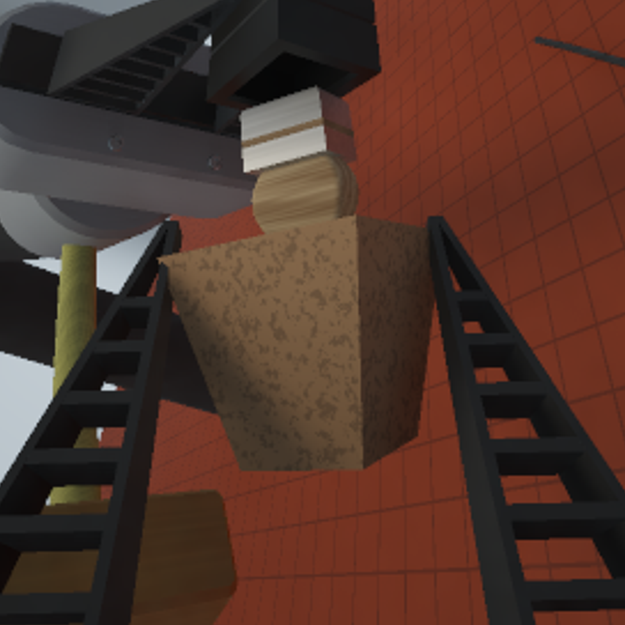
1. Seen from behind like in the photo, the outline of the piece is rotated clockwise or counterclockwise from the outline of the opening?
clockwise
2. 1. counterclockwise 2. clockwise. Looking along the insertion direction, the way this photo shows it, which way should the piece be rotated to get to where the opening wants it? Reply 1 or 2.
1
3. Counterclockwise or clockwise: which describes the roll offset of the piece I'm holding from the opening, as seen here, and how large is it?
Clockwise, 25°.
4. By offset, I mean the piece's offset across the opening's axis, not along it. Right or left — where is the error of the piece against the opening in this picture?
Right
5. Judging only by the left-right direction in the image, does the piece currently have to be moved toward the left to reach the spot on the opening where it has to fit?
Yes
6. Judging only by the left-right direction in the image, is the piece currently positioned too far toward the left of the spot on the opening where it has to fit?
No
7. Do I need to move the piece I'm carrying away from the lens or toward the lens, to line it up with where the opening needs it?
I need to move it toward the lens.
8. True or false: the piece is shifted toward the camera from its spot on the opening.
False
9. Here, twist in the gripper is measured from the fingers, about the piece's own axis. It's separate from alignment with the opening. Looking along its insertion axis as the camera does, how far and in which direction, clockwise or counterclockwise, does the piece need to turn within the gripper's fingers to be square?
It needs to turn 31° clockwise in the fingers.
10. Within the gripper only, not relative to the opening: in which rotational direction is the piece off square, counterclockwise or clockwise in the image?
Counterclockwise
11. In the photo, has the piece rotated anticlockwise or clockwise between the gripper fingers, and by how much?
It has rotated 31° anticlockwise between the fingers.
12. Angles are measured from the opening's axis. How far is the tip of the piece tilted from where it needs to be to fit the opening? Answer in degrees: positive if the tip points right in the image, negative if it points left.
-6°
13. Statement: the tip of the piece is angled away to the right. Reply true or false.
false
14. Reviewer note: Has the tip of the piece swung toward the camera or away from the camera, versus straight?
The tip has swung 6° toward the camera.
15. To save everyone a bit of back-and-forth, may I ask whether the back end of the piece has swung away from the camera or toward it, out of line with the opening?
Away
